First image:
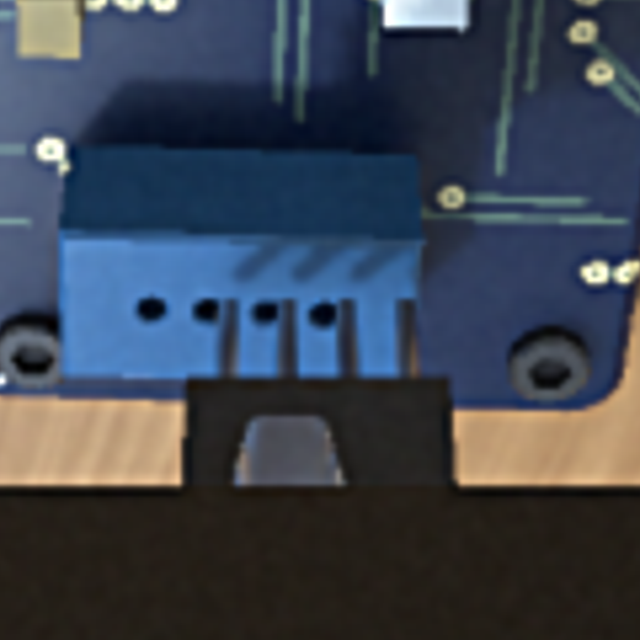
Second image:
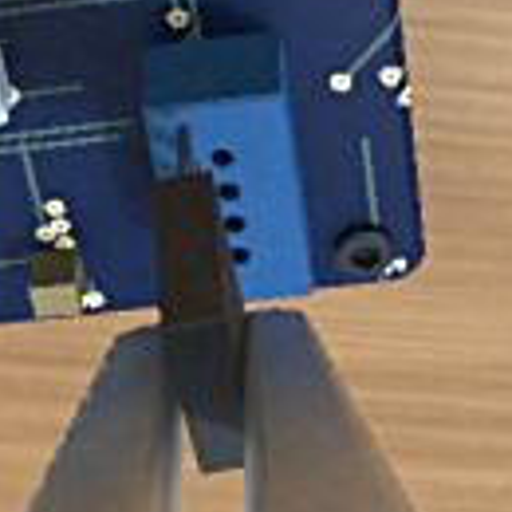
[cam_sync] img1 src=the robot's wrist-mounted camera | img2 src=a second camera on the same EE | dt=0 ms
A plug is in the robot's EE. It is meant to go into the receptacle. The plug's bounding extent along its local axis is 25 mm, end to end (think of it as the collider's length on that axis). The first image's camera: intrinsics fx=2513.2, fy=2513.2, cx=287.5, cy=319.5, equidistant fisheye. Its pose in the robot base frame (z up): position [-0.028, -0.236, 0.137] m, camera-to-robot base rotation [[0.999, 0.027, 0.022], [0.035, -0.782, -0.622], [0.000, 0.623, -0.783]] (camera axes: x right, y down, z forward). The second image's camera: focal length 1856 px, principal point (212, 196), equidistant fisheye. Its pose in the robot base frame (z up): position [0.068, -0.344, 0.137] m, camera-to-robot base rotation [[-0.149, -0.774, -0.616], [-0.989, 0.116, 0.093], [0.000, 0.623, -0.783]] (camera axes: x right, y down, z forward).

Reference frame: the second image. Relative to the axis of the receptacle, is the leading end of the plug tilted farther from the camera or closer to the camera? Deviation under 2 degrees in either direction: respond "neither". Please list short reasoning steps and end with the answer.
Leading end at (196, 182)
20 mm back along its center line: (208, 351)
If it were straight, that would be at (194, 352)
The difference has a component of 1.2 px closer to the camera
At about 10.04 px/mm, that's 1.2 / 10.04 = 0.1 mm
Its tail end leans asin(0.1 / 20) = 0° that way
Final answer: neither
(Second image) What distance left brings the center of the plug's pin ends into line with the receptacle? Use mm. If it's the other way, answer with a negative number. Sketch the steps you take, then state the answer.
Leading end at (196, 182), receptacle at (230, 209)
Gap along the axis ≈ 1.9 mm
Pushed straight in, it lands at (196, 167)
Its miss has a component of 34.5 px left
Scale that way ≈ 12.16 px/mm
Offset = 34.5 / 12.16 = 2.8 mm
Final answer: -2.8
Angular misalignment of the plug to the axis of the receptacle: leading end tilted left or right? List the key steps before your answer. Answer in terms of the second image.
Leading end at (196, 182)
20 mm back along its center line: (208, 351)
If it were straight, that would be at (194, 352)
The difference has a component of 14.2 px right
At about 13.81 px/mm, that's 14.2 / 13.81 = 1.0 mm
Its tail end leans asin(1.0 / 20) = 3° that way, so its leading end points left
Final answer: left
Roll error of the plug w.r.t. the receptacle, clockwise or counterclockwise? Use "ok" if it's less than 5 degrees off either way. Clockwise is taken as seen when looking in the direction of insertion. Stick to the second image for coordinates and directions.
ok
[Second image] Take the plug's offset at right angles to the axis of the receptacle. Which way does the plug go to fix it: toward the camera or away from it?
Away from the camera, 4.3 mm.
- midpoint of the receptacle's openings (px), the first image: (238, 313)
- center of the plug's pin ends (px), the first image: (317, 306)
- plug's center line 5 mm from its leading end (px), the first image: (317, 363)
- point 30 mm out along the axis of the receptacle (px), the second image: (234, 475)
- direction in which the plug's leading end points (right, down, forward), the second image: [-0.05, -0.62, 0.79]
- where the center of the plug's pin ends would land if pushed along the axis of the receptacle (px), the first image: (316, 287)
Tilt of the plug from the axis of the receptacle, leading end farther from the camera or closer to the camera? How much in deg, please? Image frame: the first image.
closer, 3 degrees
